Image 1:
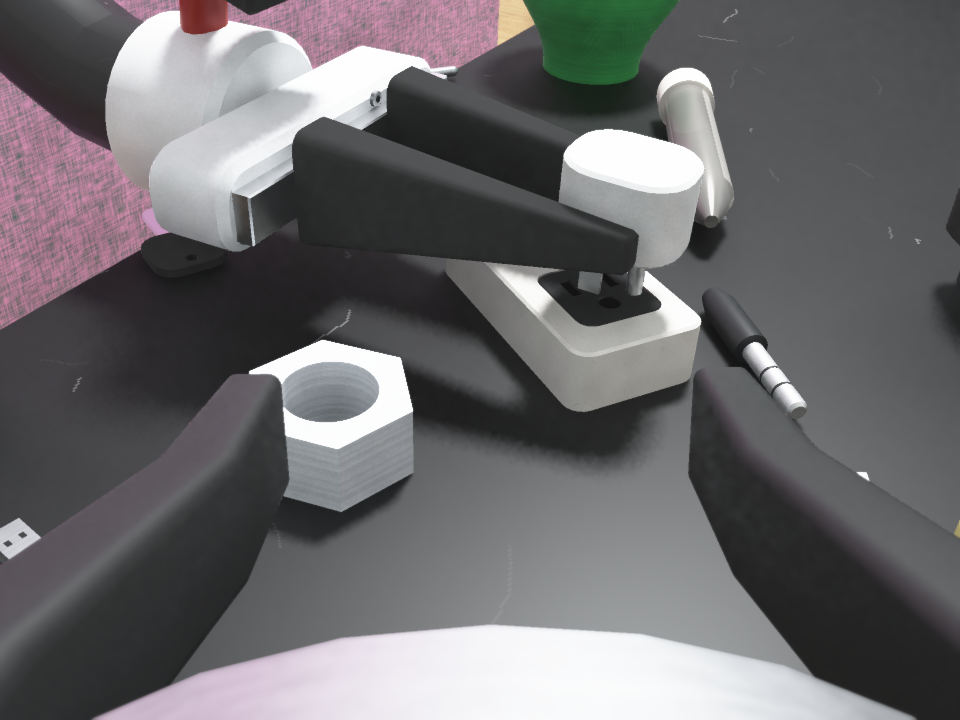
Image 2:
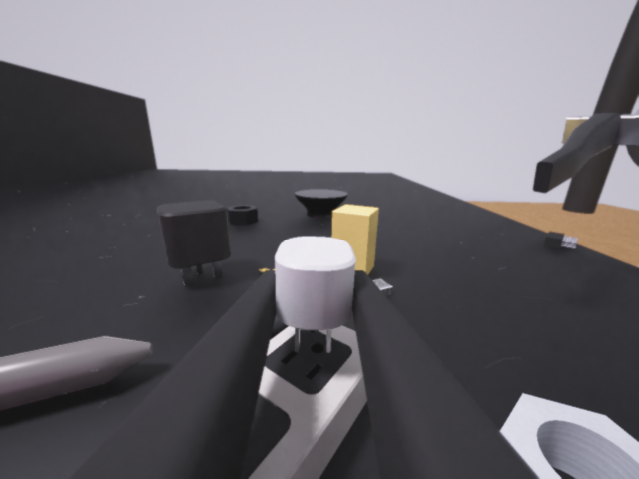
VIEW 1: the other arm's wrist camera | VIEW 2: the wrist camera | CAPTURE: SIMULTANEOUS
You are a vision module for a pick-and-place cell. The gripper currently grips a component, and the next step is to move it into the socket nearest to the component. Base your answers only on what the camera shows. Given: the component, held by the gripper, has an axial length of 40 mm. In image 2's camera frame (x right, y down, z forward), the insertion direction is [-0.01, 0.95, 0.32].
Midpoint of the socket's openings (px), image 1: x=598, y=291
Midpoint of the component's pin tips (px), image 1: x=613, y=285
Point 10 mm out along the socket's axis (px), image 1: x=602, y=262
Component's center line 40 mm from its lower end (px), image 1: x=634, y=158
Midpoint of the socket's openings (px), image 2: x=309, y=355
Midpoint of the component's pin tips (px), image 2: x=313, y=339
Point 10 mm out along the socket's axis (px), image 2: x=309, y=335
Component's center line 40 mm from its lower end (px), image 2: x=315, y=250
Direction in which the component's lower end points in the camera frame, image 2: [-0.03, 0.96, 0.29]
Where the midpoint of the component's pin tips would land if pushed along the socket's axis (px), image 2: x=313, y=347
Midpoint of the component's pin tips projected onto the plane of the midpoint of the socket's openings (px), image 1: x=612, y=298
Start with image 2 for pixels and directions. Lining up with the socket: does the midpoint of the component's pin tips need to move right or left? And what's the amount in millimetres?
Left, 2 mm
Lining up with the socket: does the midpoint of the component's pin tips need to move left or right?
Left
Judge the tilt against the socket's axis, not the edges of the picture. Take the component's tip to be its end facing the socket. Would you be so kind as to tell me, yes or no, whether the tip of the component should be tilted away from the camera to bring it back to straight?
Yes
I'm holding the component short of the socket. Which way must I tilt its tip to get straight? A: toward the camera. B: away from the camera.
B
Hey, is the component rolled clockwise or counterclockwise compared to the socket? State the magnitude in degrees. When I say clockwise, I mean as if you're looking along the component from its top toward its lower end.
Counterclockwise, 36°
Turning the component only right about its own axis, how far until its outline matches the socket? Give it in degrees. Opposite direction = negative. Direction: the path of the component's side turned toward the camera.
-36
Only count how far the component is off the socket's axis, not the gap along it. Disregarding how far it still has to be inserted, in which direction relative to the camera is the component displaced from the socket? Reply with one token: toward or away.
away
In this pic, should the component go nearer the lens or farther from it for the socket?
Nearer
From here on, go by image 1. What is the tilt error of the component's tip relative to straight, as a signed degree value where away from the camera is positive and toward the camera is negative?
+2°
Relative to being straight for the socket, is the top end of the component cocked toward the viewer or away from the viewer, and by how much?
Toward the viewer, 2°
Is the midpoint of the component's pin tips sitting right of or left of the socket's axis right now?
Right
